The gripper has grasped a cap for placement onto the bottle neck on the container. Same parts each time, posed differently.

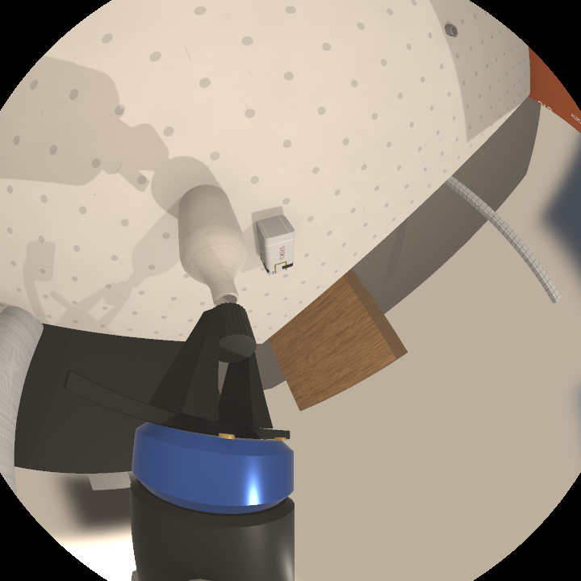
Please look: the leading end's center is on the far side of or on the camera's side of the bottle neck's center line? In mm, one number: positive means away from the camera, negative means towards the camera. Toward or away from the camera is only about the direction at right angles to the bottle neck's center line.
-4.3
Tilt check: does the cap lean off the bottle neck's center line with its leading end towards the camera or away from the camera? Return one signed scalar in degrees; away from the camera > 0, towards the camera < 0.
15.0
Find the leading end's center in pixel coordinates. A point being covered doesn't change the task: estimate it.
(227, 318)
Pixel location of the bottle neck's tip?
(226, 301)
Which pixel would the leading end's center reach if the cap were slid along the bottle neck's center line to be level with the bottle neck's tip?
(221, 298)

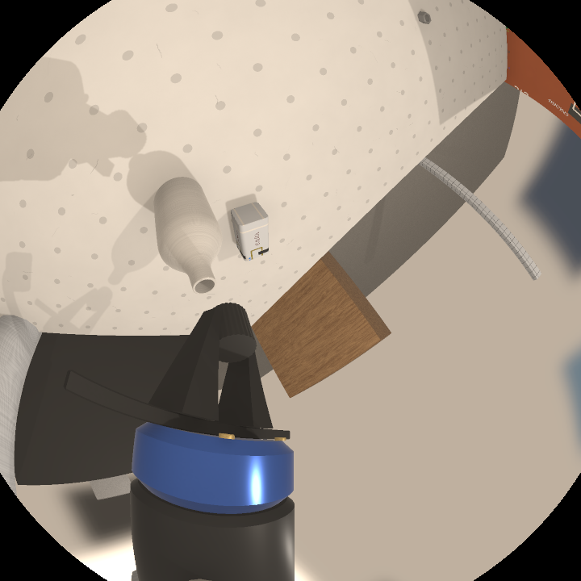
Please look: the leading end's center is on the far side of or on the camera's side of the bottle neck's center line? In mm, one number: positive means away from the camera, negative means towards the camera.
-3.2
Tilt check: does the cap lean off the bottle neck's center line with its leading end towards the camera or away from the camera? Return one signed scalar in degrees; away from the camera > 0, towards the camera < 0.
18.5
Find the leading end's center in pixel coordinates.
(227, 318)
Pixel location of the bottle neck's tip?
(204, 286)
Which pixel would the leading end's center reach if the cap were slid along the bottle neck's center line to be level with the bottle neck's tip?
(211, 280)

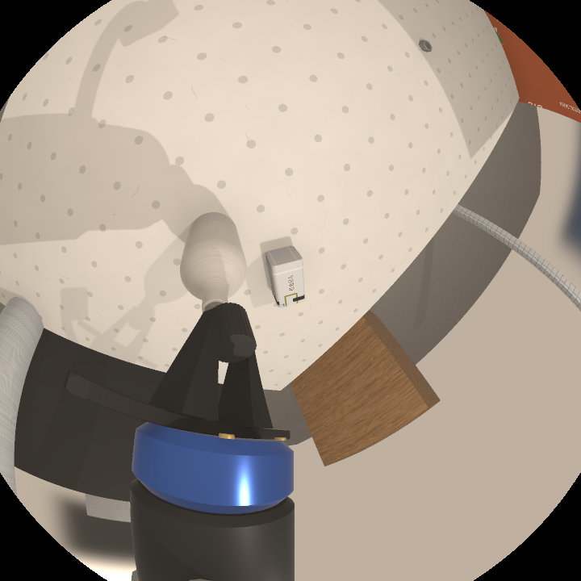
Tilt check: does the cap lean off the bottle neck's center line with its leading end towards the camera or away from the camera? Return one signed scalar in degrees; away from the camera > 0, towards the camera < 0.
-0.8
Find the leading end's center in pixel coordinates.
(227, 318)
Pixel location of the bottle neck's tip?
(215, 310)
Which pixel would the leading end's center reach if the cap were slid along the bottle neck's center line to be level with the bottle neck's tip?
(226, 309)

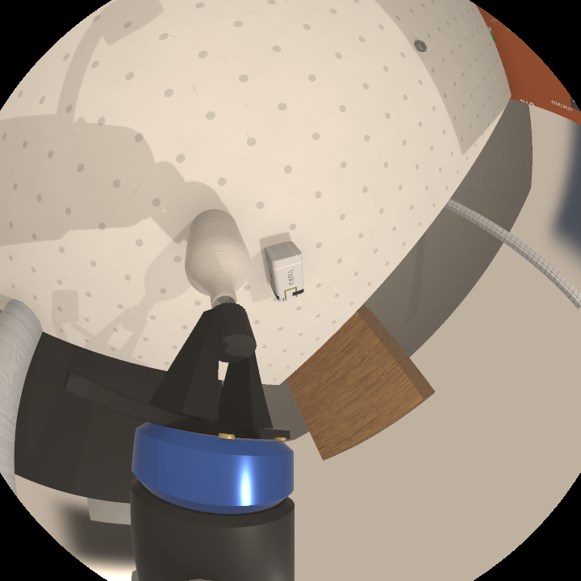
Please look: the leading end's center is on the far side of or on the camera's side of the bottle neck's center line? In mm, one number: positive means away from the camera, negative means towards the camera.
0.0
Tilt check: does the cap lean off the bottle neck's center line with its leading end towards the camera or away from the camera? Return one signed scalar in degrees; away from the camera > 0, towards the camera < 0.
0.0
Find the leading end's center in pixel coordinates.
(227, 318)
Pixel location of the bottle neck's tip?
(224, 304)
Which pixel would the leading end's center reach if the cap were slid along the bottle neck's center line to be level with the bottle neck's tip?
(224, 304)
